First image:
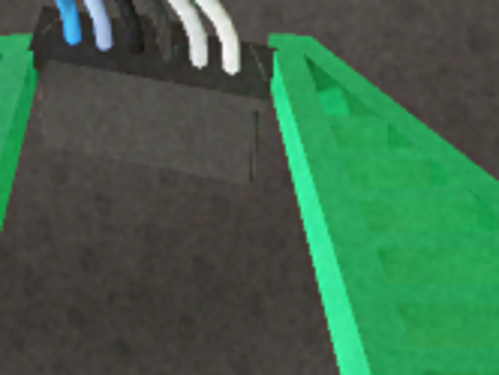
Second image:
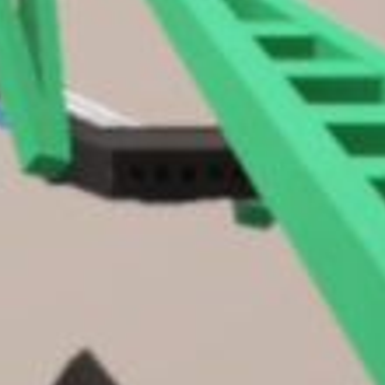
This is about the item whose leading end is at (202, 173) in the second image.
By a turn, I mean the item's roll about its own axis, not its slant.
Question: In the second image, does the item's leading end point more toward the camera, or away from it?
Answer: Toward
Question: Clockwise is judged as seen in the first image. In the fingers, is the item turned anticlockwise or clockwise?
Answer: Clockwise
